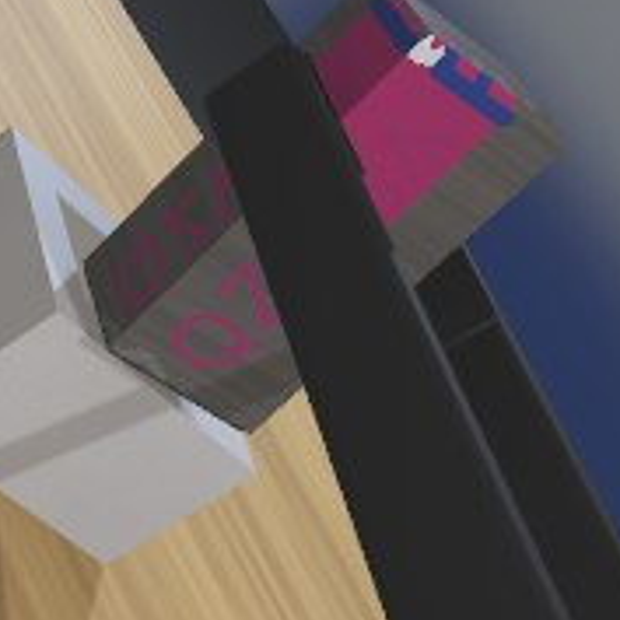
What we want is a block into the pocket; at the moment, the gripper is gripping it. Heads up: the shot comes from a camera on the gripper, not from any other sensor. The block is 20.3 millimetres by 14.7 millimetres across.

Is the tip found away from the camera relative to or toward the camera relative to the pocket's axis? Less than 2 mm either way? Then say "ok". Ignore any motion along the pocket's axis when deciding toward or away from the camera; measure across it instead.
Toward
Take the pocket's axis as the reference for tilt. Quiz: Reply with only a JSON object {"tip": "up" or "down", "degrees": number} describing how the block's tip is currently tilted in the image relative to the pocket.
{"tip": "down", "degrees": 10}
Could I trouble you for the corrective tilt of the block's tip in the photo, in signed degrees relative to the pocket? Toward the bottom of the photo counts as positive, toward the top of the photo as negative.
-10°
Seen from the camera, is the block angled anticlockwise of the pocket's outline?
No
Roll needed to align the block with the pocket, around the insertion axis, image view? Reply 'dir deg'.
ccw 5
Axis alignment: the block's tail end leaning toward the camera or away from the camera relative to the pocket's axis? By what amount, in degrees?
4° toward
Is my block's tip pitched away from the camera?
Yes.
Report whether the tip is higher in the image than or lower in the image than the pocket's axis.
Lower
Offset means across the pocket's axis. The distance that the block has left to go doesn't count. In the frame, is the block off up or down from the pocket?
down
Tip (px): (159, 351)
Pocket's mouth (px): (131, 295)
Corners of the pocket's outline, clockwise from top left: (56, 192), (171, 293), (208, 401), (85, 298)
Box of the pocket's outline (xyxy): [56, 192, 208, 401]
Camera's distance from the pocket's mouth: 19.4 cm
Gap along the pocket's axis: 2.2 mm
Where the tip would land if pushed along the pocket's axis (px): (143, 362)
